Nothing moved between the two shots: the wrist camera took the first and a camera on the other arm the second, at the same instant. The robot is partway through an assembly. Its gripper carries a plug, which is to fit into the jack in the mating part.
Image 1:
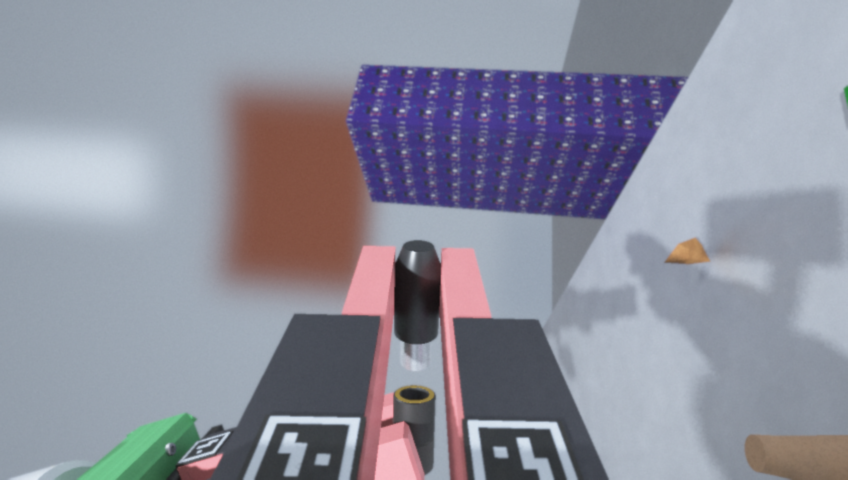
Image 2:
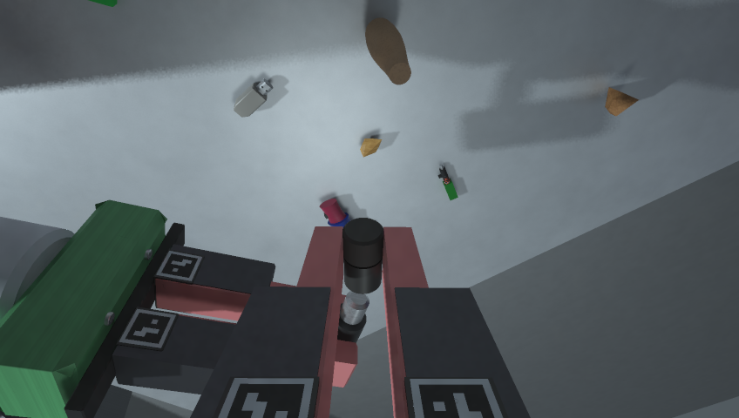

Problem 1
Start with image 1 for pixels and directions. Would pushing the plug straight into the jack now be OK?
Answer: No. Tilt the plug's back end 16 degrees further from the camera, pivoting on its leading end. Shift the plug 1.7 mm further from the camera. Then push it straight in.
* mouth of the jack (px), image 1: (414, 393)
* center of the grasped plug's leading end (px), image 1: (415, 364)
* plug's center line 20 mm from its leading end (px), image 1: (416, 316)
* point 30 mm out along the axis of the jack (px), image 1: (416, 312)
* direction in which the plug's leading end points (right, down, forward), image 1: [-0.03, 0.93, 0.37]
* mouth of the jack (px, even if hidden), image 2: (362, 279)
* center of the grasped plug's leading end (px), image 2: (358, 297)
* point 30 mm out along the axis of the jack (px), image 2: (362, 323)
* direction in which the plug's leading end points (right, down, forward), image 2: [0.29, -0.75, -0.60]
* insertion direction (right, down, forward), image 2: [0.02, -0.78, -0.63]
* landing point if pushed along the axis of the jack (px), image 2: (358, 279)
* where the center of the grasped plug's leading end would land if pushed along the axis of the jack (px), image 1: (414, 395)
